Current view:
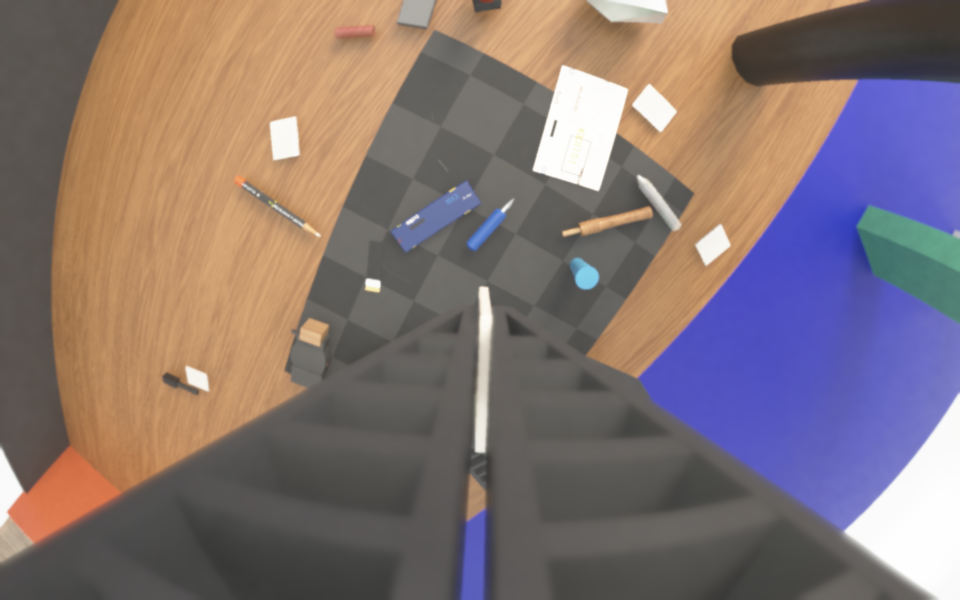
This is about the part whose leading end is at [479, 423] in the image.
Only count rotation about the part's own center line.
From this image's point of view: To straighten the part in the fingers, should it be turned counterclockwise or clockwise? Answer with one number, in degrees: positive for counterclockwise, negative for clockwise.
-2

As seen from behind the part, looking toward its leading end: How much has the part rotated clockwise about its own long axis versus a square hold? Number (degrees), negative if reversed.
-2

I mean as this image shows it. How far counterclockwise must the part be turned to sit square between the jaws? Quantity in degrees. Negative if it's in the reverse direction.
-2
